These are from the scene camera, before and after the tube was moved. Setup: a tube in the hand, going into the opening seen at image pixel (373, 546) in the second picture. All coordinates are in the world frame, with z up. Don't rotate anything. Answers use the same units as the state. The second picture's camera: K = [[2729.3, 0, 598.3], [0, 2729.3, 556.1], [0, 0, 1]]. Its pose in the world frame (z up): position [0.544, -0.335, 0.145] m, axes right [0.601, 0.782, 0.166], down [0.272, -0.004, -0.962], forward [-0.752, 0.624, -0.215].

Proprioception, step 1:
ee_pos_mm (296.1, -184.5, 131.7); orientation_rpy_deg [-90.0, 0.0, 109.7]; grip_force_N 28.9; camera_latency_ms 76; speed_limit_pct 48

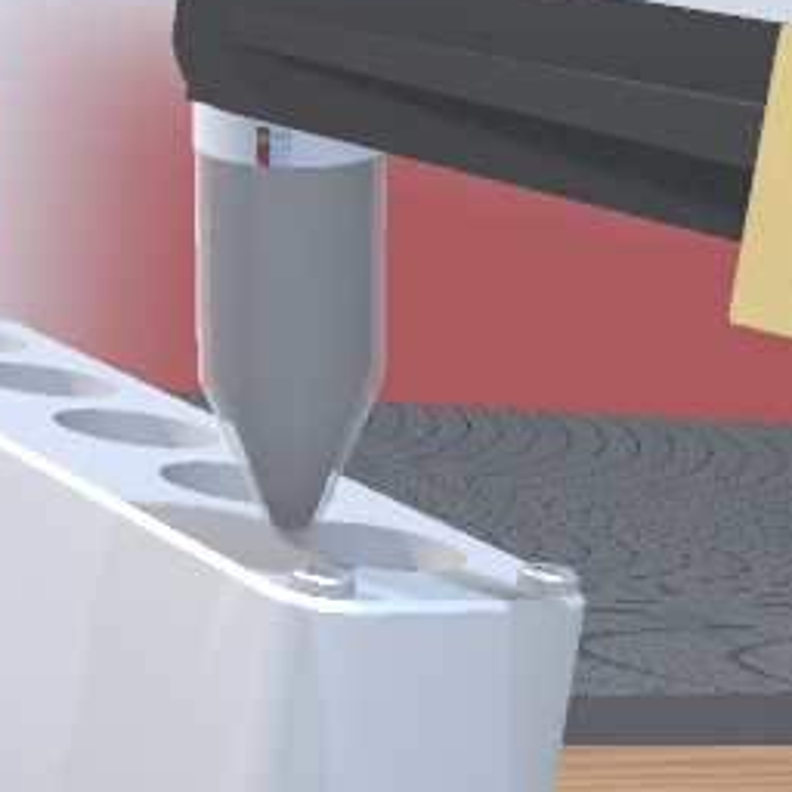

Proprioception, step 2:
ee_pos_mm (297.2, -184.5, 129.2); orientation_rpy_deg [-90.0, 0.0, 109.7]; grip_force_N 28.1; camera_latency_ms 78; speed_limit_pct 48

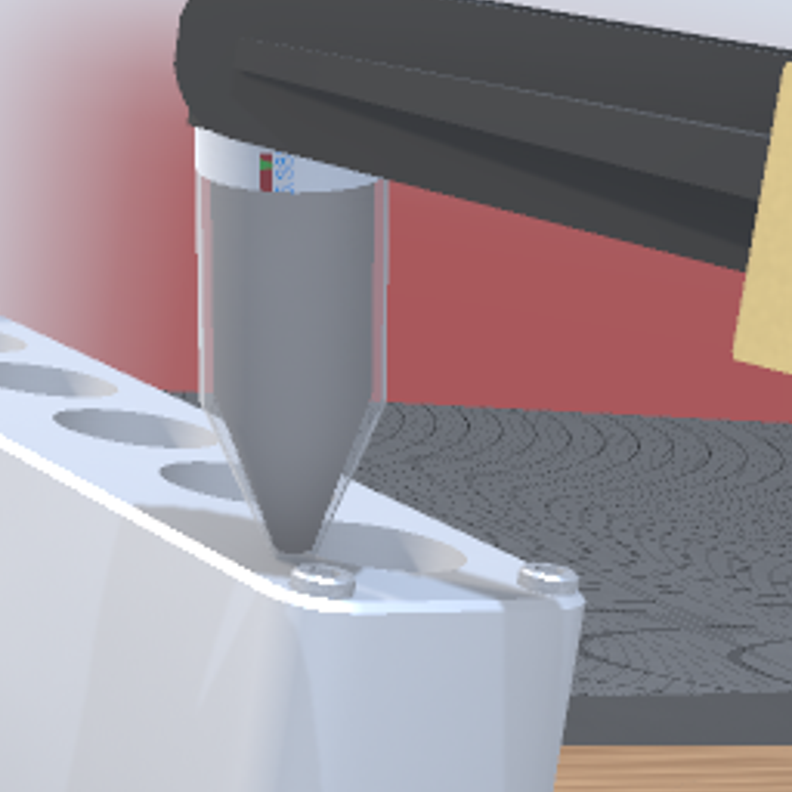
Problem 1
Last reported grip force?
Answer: 28.1 N
